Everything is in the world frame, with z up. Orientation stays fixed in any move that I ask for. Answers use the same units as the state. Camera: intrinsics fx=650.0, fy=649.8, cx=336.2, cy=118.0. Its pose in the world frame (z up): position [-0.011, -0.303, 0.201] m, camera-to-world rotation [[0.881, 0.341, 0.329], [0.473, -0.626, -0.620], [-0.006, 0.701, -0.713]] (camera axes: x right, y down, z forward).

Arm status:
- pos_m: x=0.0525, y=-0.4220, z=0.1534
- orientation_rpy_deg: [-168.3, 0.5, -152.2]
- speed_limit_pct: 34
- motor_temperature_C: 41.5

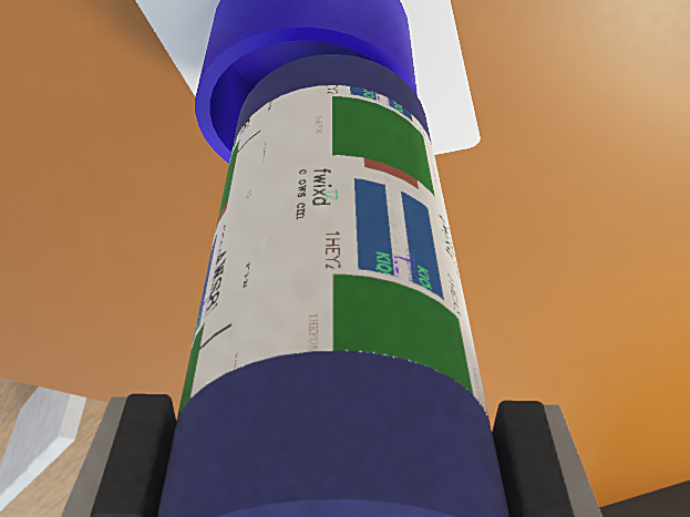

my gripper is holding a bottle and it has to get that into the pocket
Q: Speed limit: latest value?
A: 34%
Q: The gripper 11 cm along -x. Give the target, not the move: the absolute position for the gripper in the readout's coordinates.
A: x=-0.0575, y=-0.4220, z=0.1534
